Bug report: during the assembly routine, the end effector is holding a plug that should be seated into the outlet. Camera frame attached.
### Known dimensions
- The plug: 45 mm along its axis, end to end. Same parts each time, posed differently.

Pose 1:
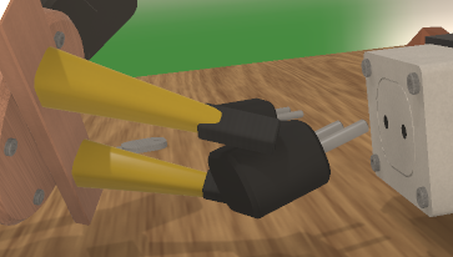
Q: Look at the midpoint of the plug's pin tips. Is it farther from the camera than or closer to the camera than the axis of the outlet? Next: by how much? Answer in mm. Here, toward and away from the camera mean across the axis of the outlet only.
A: 1 mm farther
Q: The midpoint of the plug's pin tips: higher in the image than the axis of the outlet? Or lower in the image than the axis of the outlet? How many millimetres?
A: 2 mm higher
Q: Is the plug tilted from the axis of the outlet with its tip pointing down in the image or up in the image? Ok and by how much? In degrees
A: 17° up
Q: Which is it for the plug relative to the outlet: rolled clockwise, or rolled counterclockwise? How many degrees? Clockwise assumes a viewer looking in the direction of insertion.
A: 7° counterclockwise
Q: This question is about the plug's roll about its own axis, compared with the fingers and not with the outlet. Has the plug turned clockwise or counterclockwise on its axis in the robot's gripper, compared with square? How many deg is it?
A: 32° clockwise

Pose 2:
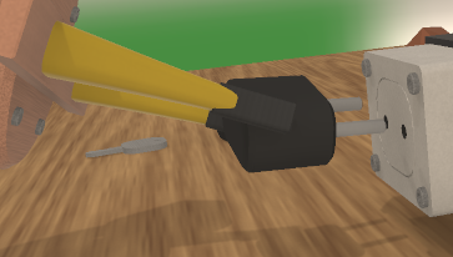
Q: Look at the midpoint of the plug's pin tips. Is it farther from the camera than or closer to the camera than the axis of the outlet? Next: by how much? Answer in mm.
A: 2 mm closer
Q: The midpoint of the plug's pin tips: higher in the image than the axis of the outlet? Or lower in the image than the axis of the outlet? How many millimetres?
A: 5 mm higher
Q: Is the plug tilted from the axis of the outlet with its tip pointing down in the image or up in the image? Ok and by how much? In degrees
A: 3° down
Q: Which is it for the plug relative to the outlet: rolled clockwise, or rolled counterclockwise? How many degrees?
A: 14° clockwise
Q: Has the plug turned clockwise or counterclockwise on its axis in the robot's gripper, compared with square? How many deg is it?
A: 29° clockwise

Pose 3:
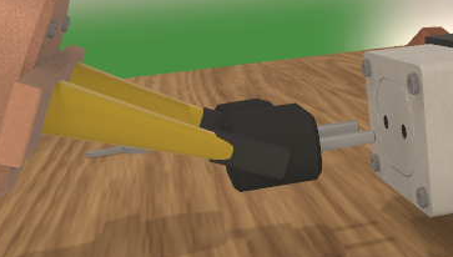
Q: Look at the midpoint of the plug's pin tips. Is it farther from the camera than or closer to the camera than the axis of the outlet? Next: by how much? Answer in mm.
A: 0 mm
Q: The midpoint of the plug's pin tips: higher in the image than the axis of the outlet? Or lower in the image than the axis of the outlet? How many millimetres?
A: 0 mm
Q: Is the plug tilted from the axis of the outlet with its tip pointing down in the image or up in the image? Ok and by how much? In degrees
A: 0°
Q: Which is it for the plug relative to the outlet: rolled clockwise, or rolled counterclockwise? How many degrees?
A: 0°
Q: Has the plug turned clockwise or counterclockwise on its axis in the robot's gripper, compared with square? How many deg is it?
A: 0°

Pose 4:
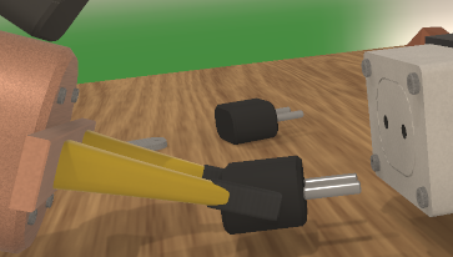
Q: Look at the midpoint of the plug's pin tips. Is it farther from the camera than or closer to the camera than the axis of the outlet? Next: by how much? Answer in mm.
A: 13 mm farther
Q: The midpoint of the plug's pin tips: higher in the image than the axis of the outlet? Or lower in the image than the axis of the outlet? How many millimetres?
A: 17 mm lower
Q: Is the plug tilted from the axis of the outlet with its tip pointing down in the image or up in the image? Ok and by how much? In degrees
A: 3° down
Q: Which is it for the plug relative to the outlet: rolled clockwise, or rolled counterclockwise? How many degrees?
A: 7° counterclockwise
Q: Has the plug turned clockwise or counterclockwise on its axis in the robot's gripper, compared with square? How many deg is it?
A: 0°
